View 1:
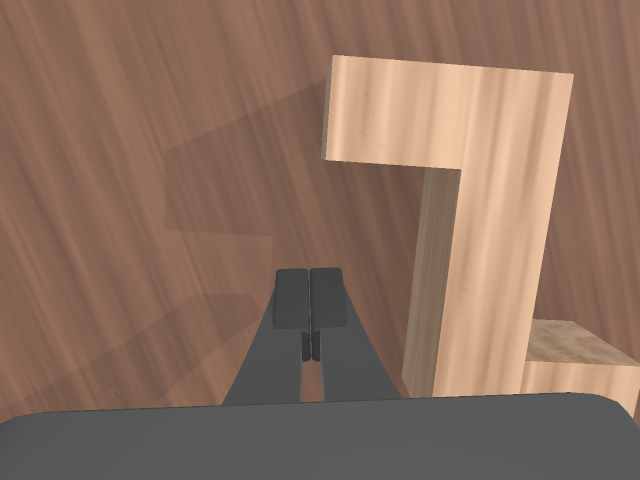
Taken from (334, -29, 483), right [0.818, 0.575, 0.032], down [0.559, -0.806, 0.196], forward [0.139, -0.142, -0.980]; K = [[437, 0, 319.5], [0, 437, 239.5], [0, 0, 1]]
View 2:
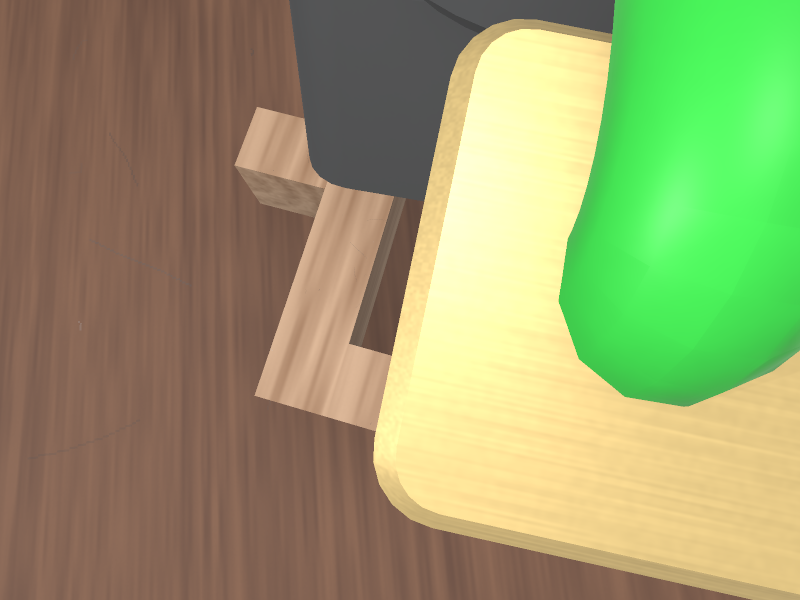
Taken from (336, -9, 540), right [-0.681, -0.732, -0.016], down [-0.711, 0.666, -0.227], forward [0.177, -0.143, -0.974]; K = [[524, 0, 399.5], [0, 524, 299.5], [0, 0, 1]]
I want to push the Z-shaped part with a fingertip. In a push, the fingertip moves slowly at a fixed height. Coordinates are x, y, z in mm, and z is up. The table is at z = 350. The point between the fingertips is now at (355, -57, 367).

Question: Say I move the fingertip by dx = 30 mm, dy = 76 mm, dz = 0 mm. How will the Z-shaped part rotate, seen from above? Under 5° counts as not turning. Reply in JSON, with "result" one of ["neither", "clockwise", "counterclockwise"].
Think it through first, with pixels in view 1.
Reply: The push goes from (309, 282) to (570, 116).
In view 1, it goes mostly right.
The center of mass is at (471, 254).
The push's line passes above the center of mass.
Pushing right, above the center of mass, turns it clockwise.
Answer: {"result": "clockwise"}

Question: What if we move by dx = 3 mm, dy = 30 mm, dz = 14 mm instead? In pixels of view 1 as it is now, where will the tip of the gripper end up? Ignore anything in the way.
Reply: (394, 207)

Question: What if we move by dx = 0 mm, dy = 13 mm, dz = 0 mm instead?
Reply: (336, 244)
